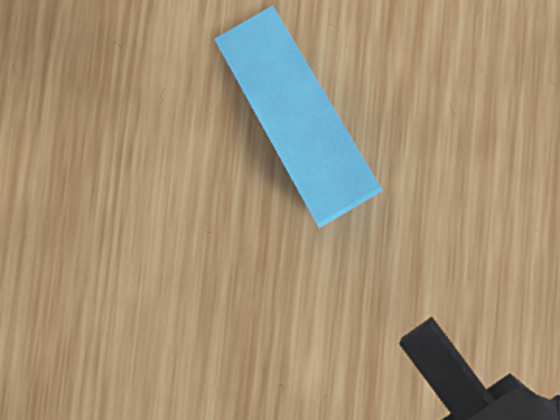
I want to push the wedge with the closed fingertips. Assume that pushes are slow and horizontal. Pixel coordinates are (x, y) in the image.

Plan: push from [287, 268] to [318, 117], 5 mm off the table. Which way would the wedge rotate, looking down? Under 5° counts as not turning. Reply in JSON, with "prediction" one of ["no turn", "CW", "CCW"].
{"prediction": "CCW"}
